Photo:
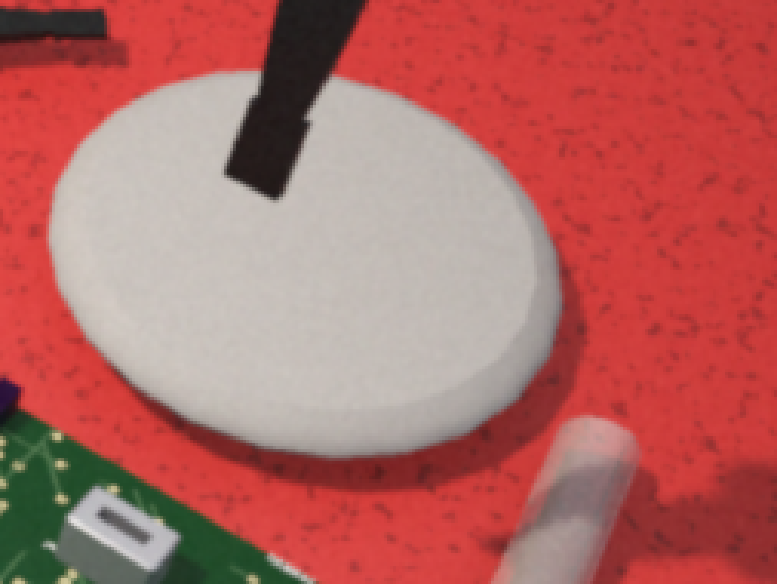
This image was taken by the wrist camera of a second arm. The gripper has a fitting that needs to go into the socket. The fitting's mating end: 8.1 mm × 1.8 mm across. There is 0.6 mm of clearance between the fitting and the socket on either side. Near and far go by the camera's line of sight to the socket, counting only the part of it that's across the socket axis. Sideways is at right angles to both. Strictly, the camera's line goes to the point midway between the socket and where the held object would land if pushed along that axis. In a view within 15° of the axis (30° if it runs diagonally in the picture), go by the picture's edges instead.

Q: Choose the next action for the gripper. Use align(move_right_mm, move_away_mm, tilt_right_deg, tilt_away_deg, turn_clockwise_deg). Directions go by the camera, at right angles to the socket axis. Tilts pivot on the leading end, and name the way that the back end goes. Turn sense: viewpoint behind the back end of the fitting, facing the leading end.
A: align(0.0, 0.0, 0, 0, 0)
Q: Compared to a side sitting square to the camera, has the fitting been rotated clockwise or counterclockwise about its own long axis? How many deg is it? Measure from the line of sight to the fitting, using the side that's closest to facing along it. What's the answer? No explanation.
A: 14° clockwise
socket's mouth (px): [124, 525]
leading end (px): [252, 185]
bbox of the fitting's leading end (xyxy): [223, 170, 281, 201]
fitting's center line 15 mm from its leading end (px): [288, 90]
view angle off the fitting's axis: 57°
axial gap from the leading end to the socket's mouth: 68.1 mm
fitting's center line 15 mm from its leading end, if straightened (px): [288, 90]
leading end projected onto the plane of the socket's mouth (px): [124, 525]
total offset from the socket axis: 0.0 mm
